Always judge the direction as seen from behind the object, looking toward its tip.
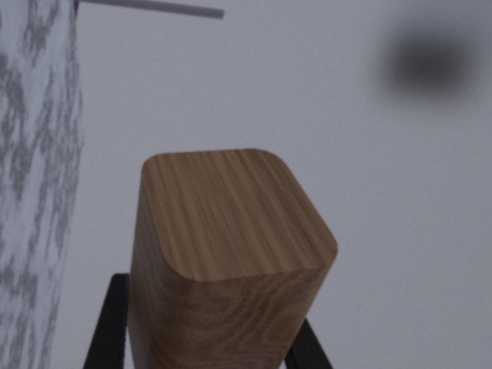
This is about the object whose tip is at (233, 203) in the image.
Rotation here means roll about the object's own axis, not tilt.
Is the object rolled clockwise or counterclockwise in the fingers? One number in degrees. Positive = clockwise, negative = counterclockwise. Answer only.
12
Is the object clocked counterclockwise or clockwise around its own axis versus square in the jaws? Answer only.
clockwise
